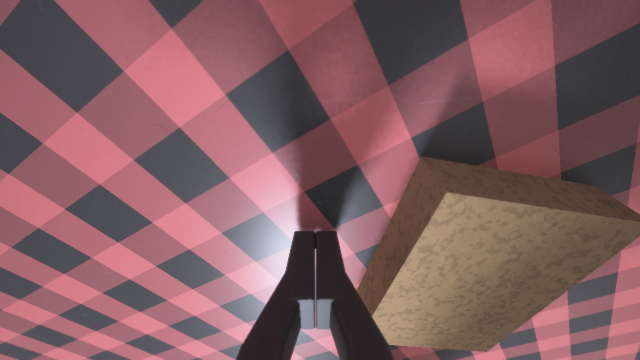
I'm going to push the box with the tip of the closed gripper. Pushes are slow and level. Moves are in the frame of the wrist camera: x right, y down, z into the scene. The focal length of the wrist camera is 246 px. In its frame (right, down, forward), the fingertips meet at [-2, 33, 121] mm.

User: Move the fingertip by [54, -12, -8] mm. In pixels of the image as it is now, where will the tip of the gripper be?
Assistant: [432, 224]

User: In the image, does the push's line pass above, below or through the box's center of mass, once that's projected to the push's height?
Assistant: Above it

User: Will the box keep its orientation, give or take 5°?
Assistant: No.

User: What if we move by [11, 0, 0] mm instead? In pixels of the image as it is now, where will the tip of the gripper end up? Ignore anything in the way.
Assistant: [338, 246]

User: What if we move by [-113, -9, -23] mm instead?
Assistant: [29, 240]
